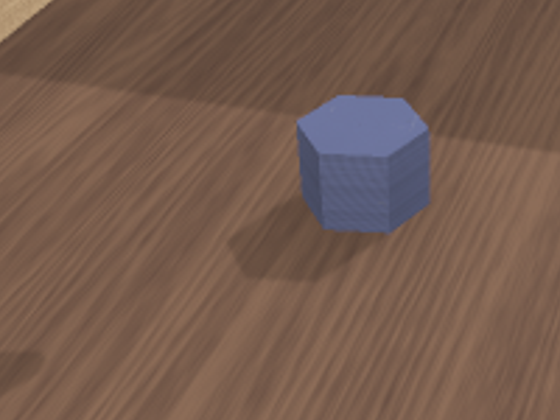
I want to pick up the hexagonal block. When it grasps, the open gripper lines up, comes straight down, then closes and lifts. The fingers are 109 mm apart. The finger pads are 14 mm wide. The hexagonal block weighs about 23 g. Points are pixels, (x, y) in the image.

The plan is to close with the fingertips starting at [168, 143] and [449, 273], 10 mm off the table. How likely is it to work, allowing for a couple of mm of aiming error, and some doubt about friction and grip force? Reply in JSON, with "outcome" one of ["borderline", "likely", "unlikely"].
{"outcome": "unlikely"}
